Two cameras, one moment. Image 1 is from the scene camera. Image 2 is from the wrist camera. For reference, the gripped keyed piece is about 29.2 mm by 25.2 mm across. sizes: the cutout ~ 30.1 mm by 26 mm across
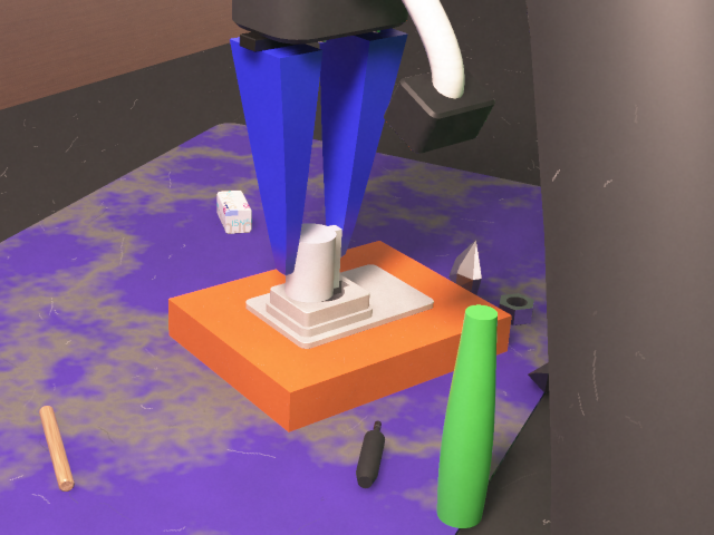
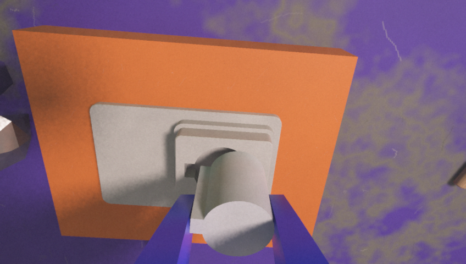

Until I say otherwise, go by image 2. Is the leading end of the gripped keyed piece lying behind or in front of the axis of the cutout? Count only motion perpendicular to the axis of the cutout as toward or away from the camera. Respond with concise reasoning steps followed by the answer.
Image 2: leading end at (236, 175), cutout at (222, 172)
Image 1: leading end at (309, 291), cutout at (320, 290)
Let g be the gap along the axis, d the offset away from image 2's camera, and s the offset to the right in image 2
s ≈ 6.7 mm
In image 2 it looks 1.0 mm out along the axis: 0.55 g + 0.83 d - 0.04 s = 1.0
In image 1 it looks -0.9 mm out along the axis: 0.89 g + 0.34 d - 0.29 s = -0.9
Solving: g = 0.8 mm, d = 1.0 mm
Final answer: Behind
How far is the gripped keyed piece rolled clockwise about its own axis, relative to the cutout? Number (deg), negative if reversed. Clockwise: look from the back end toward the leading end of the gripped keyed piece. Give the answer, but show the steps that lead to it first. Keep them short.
Across its leading end, its midline runs from (204, 172) to (268, 179)
Matched to the cutout, that would run from (204, 173) to (269, 177)
So it's rolled about 3° clockwise
Final answer: 3
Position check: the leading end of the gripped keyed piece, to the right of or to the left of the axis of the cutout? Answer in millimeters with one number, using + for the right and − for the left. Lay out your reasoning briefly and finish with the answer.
Leading end at (236, 175), cutout at (222, 172)
Gap along the axis ≈ 0.9 mm
Pushed straight in, it lands at (236, 174)
Its miss has a component of 14.8 px to the right
Scale that way ≈ 2.21 px/mm
Offset = 14.8 / 2.21 = 6.7 mm
Final answer: 6.7
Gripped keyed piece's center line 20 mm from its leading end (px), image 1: (310, 257)
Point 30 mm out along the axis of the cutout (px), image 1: (322, 238)
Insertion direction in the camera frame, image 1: [-0.05, 0.90, 0.43]
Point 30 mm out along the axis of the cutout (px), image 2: (219, 219)
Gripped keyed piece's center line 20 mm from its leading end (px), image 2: (237, 204)
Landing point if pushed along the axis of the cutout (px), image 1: (309, 293)
